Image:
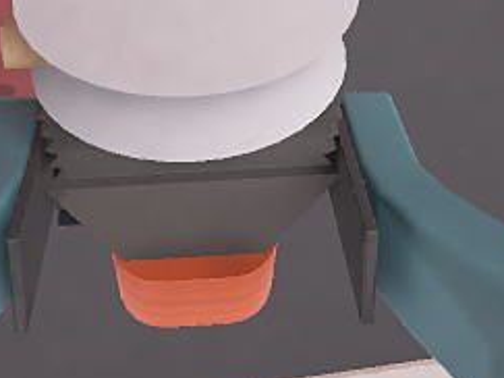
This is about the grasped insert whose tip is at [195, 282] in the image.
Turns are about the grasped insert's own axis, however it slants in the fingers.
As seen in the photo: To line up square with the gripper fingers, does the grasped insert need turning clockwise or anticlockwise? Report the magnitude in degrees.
2.3 deg clockwise
